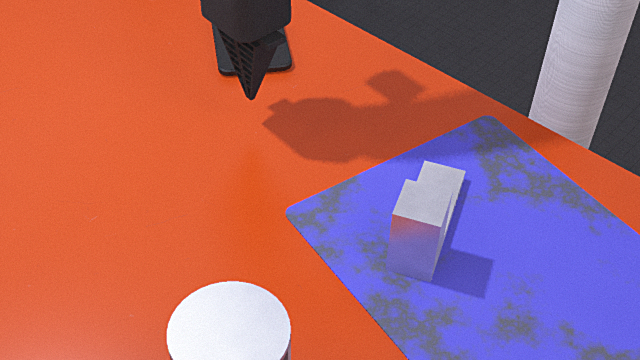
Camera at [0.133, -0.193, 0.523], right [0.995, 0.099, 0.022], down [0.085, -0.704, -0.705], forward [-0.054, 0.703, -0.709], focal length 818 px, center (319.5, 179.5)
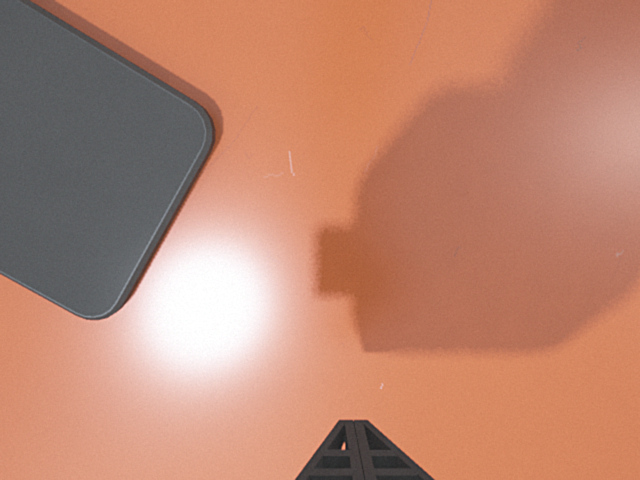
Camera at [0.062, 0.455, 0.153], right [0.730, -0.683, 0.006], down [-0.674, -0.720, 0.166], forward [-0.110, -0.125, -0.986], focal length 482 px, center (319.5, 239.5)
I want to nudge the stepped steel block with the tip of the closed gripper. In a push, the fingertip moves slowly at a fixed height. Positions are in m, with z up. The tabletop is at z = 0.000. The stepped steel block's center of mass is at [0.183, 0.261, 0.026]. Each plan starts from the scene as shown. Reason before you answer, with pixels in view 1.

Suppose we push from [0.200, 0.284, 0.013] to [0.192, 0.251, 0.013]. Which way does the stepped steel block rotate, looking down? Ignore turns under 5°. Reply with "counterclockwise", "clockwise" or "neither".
Center of mass: [422, 223]
Path: [440, 214] to [430, 243]
Looking along the push, its line passes 0.011 m left of the center of mass.
Pushing on the left turns it clockwise.
Answer: clockwise

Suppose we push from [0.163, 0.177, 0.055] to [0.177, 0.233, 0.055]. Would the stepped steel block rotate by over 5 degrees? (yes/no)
Center of mass: [422, 223]
Path: [397, 279] to [417, 224]
The line of the push goes through the center of mass.
That leaves almost no lever to turn it.
Answer: no

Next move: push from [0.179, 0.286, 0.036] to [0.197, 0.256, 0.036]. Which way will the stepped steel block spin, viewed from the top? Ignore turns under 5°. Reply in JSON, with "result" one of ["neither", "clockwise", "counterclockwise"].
Center of mass: [422, 223]
Path: [418, 192] to [440, 220]
Looking along the push, its line passes 0.009 m left of the center of mass.
Pushing on the left turns it clockwise.
Answer: {"result": "clockwise"}
